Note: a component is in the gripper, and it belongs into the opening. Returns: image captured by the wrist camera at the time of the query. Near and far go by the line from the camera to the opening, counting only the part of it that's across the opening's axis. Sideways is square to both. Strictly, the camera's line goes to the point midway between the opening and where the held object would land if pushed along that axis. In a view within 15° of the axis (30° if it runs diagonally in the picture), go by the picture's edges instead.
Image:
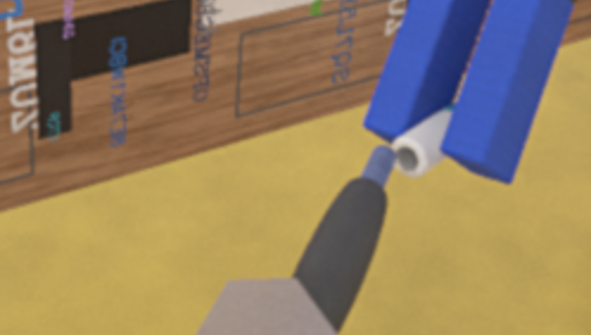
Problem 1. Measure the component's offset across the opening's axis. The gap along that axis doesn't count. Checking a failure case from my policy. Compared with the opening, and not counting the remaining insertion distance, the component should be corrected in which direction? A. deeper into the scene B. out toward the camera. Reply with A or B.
A
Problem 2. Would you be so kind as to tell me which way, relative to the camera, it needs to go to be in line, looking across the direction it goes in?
Away from the camera
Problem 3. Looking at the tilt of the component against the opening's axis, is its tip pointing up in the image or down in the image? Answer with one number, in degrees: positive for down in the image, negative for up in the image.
-17
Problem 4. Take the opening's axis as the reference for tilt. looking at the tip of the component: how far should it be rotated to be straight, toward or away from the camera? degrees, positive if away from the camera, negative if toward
-13°
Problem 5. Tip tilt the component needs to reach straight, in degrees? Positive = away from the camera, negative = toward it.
-13°
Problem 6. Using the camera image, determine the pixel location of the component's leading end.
[384, 155]
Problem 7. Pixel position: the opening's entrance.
[407, 158]
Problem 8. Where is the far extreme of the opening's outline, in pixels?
[398, 164]
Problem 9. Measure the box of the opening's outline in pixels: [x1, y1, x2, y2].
[396, 146, 418, 171]
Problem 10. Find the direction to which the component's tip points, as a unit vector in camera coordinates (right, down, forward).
[0.32, -0.36, 0.88]
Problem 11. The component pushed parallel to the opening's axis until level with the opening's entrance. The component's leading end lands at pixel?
[408, 140]
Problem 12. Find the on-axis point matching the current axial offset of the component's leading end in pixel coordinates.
[383, 174]
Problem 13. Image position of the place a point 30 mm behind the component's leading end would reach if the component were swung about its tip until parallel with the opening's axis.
[262, 235]
